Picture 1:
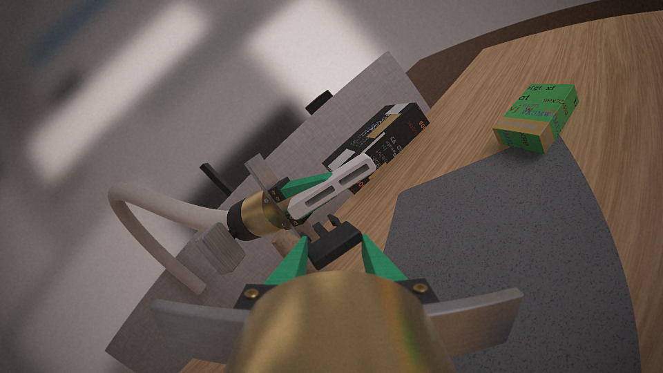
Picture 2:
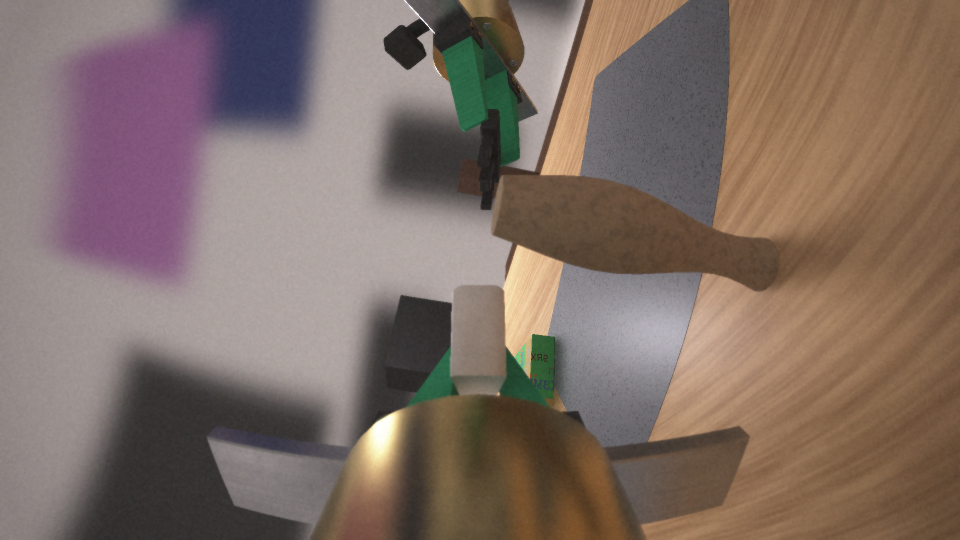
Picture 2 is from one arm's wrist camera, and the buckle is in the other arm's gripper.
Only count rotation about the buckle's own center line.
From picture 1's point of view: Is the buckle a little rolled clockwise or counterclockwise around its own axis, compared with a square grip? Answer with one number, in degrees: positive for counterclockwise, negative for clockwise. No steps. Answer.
26.7
